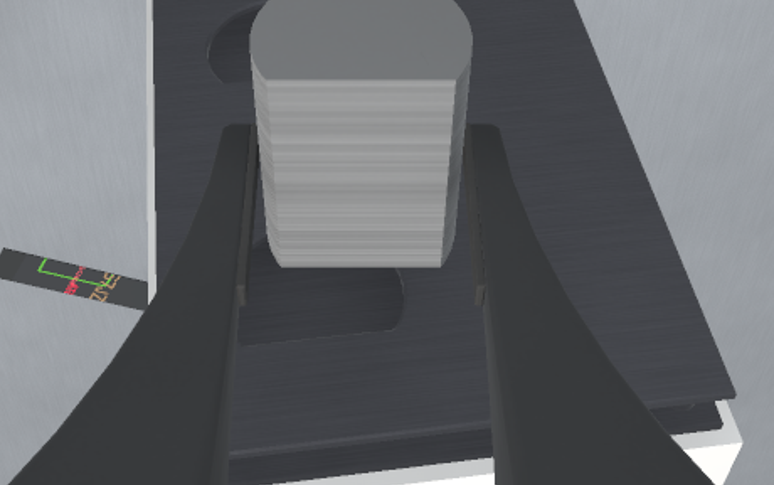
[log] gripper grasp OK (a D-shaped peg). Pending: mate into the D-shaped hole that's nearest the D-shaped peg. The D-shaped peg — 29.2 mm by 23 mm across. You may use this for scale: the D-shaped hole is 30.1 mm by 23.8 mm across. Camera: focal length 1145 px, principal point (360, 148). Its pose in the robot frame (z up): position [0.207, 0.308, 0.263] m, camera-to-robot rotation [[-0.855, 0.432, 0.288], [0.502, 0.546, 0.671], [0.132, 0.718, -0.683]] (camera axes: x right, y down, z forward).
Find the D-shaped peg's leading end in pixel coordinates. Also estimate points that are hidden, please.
(360, 224)
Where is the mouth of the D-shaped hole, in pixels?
(313, 291)
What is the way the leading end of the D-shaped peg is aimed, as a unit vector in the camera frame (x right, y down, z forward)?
[0.00, 0.69, 0.72]
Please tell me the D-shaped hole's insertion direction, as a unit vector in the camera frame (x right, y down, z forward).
[0.00, 0.69, 0.72]
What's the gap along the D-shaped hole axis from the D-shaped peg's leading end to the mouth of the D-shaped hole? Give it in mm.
17.3 mm
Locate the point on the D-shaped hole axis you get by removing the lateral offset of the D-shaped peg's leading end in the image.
(310, 225)
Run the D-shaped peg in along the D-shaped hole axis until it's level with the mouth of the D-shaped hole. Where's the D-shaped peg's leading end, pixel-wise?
(360, 291)
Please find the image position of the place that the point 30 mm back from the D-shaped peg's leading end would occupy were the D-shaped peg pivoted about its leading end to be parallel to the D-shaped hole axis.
(361, 83)
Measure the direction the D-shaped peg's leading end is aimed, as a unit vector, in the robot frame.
[0.51, 0.86, 0.00]
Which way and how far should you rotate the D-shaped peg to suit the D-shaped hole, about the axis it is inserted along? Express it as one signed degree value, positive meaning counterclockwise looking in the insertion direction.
+8°
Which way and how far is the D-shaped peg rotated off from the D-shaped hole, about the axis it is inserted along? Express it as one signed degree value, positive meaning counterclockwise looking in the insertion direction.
-8°
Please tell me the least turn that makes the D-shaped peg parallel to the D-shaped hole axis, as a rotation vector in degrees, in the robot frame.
[0, 0, 0]
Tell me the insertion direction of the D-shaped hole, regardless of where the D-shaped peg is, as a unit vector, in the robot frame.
[0.51, 0.86, 0.00]
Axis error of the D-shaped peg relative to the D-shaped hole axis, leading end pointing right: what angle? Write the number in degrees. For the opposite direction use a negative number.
0
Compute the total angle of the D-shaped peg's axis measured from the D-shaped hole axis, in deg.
0°
